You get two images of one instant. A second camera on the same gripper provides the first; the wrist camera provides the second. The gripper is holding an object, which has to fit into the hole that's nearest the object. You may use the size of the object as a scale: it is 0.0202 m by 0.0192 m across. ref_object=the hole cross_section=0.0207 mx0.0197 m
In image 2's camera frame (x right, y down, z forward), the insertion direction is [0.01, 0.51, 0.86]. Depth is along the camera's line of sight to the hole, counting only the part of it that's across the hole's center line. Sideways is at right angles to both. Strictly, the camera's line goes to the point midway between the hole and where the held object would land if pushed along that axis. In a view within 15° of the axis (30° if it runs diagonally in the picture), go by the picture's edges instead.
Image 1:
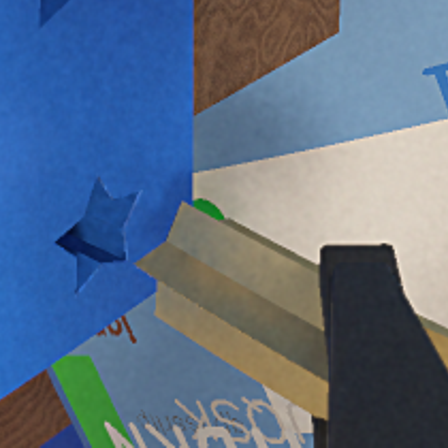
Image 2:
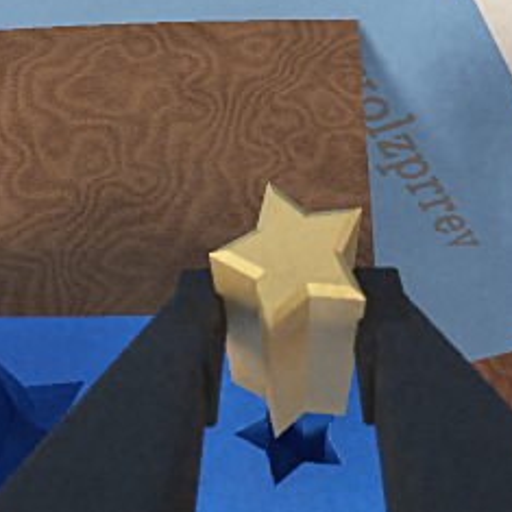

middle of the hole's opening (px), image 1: (100, 234)
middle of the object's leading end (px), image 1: (178, 254)
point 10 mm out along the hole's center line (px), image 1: (147, 255)
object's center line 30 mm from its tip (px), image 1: (321, 337)
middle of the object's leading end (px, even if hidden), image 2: (294, 382)
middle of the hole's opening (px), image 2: (293, 432)
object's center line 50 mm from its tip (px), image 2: (294, 269)
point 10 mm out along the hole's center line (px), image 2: (293, 409)
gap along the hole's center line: 0.0136 m
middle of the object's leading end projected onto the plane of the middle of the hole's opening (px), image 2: (294, 416)
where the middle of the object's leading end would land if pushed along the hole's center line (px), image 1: (113, 226)
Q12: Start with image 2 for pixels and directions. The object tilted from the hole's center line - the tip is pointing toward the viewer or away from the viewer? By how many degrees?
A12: away, 10 deg
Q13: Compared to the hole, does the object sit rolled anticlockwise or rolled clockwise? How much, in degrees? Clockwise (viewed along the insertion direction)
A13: 0 deg
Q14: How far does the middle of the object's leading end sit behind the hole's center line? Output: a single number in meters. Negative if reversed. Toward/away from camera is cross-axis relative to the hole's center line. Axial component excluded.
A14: +0.0033
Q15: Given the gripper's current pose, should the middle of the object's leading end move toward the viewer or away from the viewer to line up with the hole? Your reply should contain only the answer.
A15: toward
